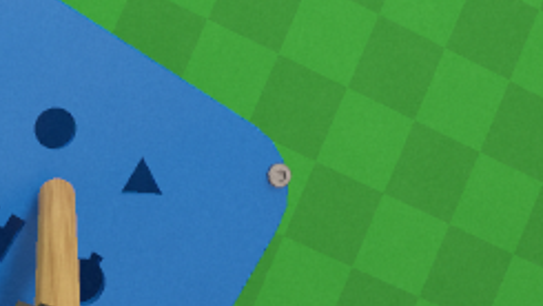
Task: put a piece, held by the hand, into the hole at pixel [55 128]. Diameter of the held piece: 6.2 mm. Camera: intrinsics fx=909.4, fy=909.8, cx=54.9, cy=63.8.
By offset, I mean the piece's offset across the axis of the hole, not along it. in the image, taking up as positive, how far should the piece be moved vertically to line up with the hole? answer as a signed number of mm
+11.1 mm
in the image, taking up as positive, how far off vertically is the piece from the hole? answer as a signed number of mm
-11.1 mm
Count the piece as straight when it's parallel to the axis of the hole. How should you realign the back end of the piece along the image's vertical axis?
Tilt it up
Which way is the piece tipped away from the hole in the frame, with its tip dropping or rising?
rising
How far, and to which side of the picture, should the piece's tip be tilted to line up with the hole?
9° to the left
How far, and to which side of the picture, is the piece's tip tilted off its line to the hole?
9° to the right
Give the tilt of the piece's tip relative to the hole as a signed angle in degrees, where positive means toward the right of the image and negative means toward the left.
+9°
